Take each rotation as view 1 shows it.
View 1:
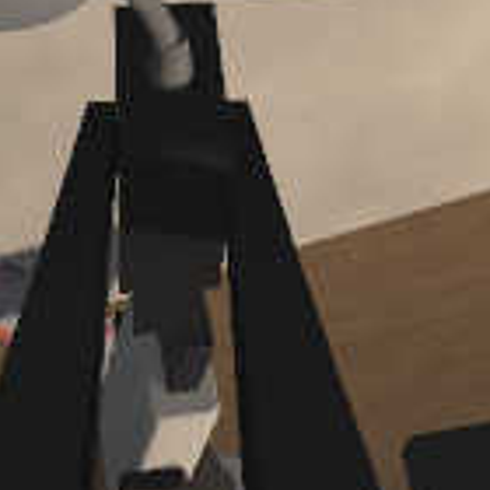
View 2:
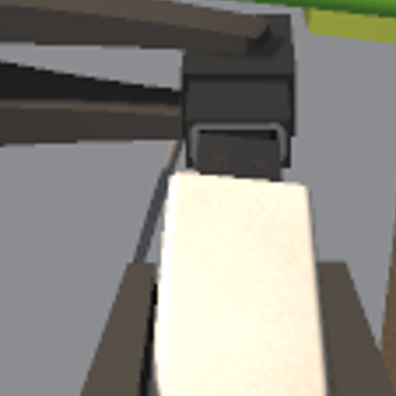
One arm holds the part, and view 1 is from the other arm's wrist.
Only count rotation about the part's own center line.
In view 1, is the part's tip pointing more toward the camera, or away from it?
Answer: Toward
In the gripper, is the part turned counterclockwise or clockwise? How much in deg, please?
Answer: 7° counterclockwise
